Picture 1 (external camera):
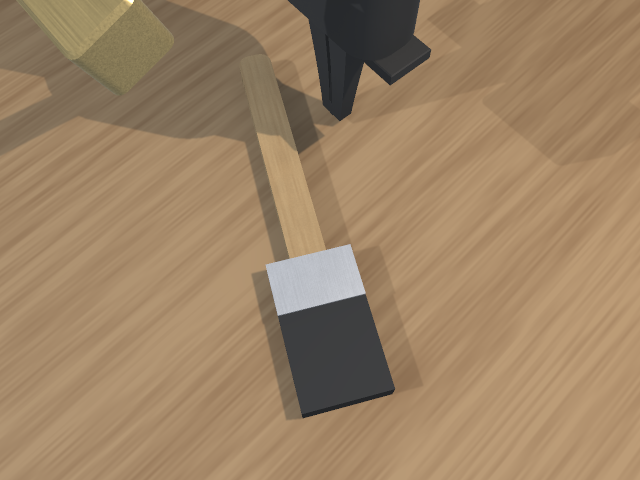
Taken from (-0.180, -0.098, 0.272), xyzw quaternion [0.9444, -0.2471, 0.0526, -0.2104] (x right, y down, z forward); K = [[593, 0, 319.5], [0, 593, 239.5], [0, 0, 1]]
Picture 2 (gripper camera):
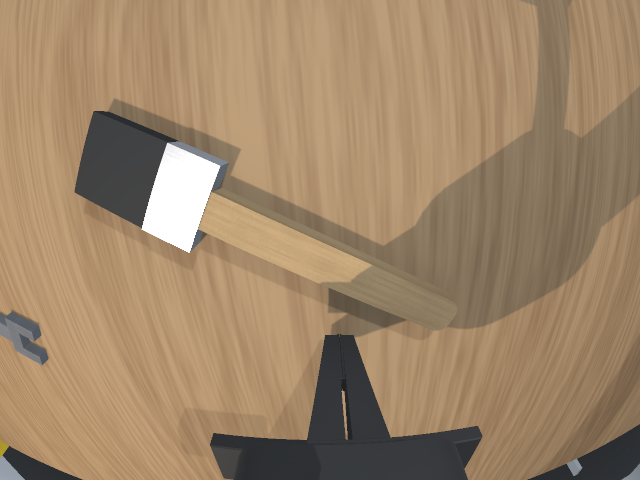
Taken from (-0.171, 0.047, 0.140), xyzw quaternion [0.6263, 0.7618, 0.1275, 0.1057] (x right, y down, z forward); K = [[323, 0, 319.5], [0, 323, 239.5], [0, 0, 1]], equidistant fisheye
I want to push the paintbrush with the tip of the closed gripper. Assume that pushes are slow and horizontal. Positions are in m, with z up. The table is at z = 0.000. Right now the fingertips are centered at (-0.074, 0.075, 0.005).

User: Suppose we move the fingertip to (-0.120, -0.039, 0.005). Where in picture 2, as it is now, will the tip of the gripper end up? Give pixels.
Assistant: (128, 214)

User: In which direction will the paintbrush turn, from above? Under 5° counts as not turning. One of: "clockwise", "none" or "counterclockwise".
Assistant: none

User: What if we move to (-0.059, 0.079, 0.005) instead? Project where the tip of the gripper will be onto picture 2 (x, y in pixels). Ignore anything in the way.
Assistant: (338, 362)

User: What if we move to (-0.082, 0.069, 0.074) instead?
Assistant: (335, 437)

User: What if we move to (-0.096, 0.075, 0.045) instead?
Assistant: (357, 355)

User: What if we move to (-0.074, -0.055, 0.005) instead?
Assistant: (107, 289)

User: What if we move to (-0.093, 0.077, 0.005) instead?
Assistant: (350, 308)

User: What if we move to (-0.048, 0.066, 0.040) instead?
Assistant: (310, 421)
